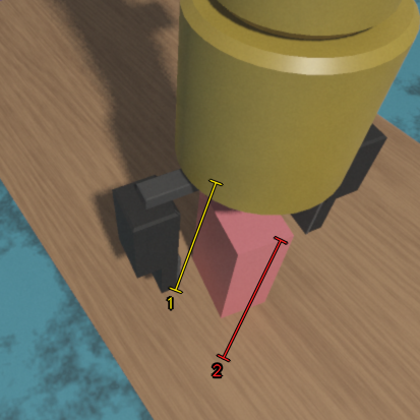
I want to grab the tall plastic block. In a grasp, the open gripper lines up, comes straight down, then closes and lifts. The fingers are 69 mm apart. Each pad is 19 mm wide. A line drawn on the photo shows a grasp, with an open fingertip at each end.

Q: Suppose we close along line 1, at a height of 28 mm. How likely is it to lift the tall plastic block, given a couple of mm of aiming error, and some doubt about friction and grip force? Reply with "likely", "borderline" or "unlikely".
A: unlikely
